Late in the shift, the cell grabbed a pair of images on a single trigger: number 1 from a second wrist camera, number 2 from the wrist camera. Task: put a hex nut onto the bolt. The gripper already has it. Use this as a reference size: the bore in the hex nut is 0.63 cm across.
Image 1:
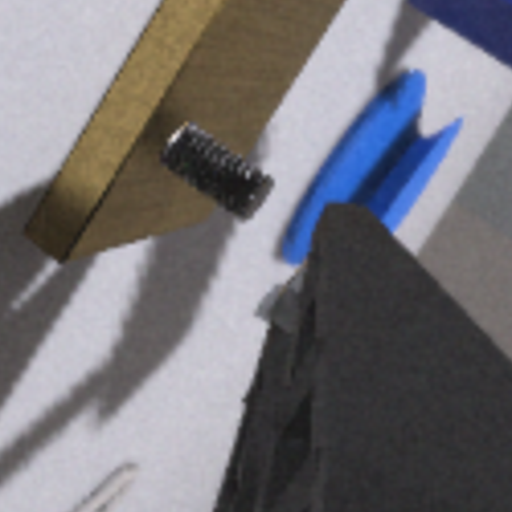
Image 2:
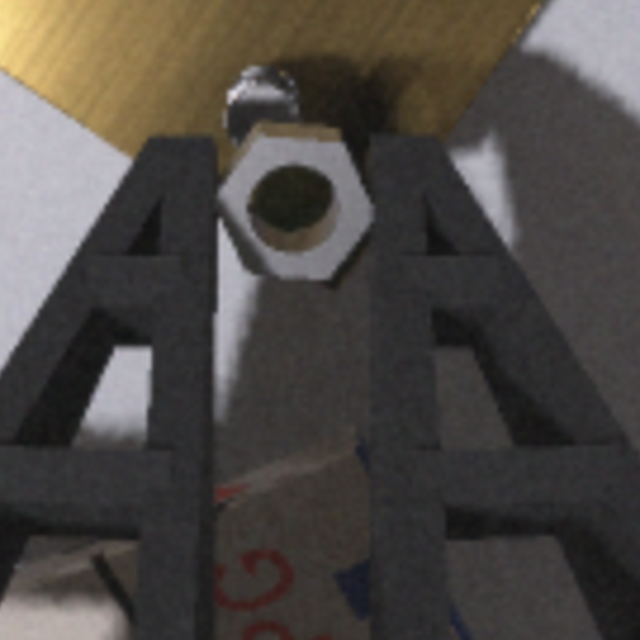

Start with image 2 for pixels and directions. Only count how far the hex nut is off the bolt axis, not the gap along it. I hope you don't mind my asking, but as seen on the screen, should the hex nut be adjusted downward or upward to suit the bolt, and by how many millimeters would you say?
Upward, 3.4 mm
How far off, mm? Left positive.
-2.1 mm
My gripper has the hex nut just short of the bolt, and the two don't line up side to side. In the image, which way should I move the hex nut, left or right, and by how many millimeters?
Left, 2.1 mm
